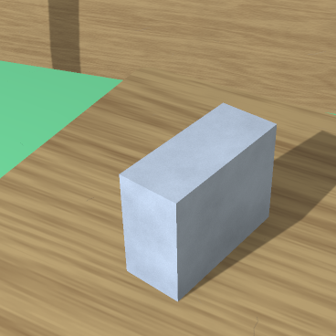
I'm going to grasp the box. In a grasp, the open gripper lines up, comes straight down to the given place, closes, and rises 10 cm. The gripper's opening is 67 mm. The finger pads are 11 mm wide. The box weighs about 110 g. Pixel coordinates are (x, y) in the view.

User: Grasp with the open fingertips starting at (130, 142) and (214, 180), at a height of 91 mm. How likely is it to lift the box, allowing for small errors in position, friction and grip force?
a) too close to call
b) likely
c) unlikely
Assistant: c
